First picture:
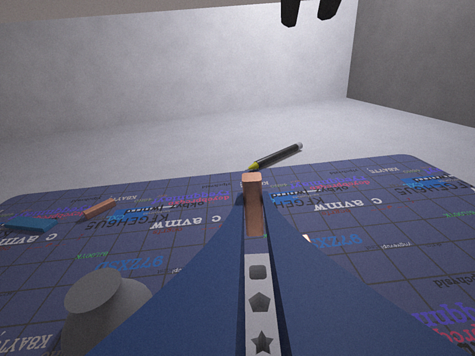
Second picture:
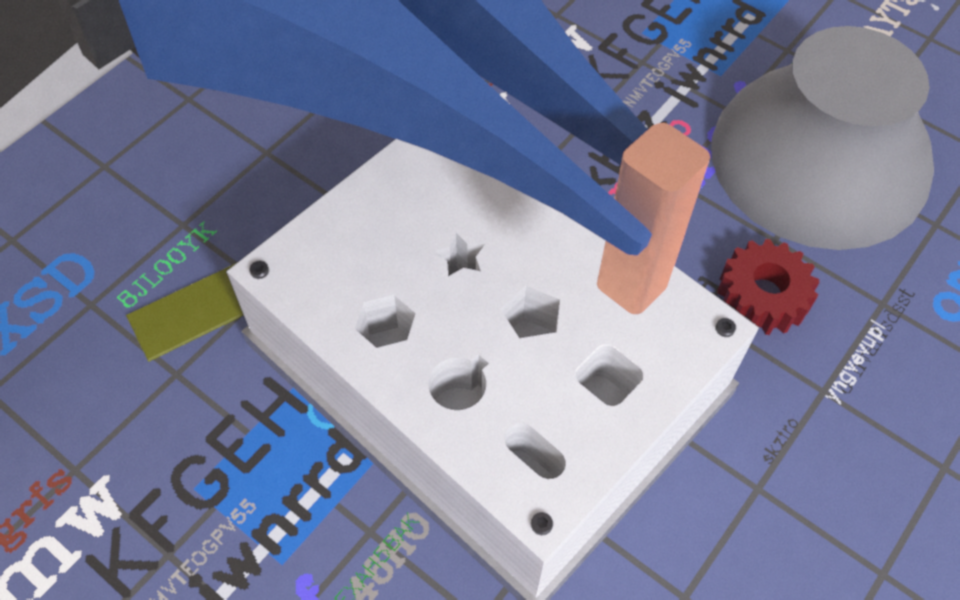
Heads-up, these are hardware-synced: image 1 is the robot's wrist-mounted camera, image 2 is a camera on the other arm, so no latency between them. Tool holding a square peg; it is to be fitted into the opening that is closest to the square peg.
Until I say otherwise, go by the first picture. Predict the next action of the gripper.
It's lined up and straight, so push it straight in.
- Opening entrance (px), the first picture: (257, 272)
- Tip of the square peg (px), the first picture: (254, 230)
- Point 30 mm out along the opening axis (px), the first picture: (255, 240)
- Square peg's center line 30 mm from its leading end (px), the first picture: (252, 189)
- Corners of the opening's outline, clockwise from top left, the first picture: (248, 265), (265, 264), (267, 279), (249, 279)
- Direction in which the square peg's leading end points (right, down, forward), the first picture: [0.08, 0.88, 0.46]
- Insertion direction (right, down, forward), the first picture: [0.09, 0.88, 0.46]
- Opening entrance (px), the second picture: (609, 374)
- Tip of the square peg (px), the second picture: (632, 283)
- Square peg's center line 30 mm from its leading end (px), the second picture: (657, 189)
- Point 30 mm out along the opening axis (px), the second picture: (627, 307)
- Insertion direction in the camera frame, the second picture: [-0.01, 0.51, 0.86]
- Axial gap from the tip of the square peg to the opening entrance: 39 mm
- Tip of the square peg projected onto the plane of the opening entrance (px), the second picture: (608, 373)
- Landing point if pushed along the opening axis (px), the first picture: (257, 272)
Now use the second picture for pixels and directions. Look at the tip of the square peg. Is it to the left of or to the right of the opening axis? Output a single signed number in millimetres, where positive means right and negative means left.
0
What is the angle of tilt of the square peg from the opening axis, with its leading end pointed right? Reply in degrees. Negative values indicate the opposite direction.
0
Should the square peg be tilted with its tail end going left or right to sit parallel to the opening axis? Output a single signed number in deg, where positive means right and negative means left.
0
